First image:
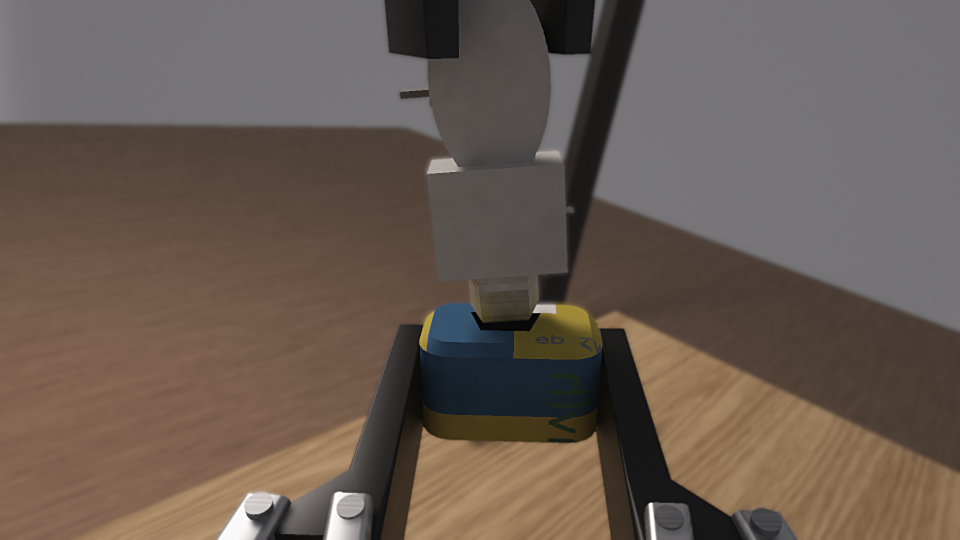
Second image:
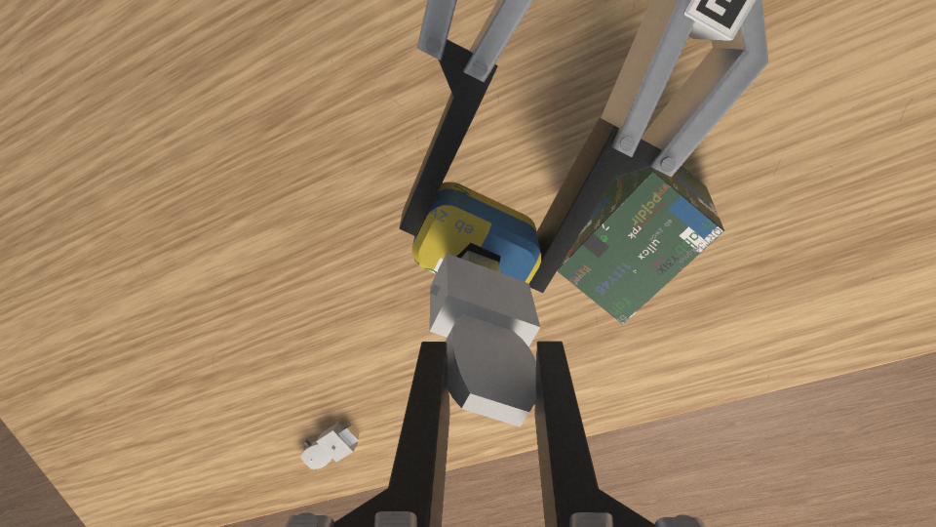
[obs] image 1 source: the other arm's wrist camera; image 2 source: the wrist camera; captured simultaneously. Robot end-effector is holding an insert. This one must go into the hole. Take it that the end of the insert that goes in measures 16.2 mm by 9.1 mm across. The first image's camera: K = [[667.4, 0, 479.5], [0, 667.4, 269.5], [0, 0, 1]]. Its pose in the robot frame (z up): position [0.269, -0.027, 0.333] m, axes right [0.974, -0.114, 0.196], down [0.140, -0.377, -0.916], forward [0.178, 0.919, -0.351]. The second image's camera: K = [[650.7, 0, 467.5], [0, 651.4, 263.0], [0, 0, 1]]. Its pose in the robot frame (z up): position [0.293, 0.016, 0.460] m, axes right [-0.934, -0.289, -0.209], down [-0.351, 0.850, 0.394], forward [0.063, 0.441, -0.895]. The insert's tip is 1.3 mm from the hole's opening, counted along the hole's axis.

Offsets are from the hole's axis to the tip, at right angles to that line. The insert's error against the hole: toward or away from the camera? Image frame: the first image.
Away
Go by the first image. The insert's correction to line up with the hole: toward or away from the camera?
Toward
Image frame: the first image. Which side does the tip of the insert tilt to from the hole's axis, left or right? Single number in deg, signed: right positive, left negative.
4
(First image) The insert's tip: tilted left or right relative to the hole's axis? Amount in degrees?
Right, 4 deg
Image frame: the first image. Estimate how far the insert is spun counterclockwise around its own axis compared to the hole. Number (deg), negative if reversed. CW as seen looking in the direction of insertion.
2
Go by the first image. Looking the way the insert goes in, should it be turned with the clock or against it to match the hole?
With it
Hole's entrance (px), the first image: x=505, y=321
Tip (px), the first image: x=505, y=313
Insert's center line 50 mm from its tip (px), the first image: x=490, y=90
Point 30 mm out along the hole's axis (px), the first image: x=506, y=194
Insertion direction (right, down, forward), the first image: [0.00, 0.93, 0.38]
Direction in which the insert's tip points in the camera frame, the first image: [0.08, 0.92, 0.38]
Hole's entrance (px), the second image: x=479, y=261
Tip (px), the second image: x=477, y=266
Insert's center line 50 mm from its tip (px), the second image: x=489, y=361
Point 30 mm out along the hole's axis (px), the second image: x=479, y=309
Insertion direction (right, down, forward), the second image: [0.02, -0.46, 0.89]
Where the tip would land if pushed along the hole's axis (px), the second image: x=477, y=264
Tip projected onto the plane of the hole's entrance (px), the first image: x=505, y=318
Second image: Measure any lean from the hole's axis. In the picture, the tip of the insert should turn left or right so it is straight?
right
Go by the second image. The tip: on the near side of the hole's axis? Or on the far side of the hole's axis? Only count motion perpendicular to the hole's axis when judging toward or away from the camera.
Far side
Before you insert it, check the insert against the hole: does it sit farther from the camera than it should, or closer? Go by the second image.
Farther
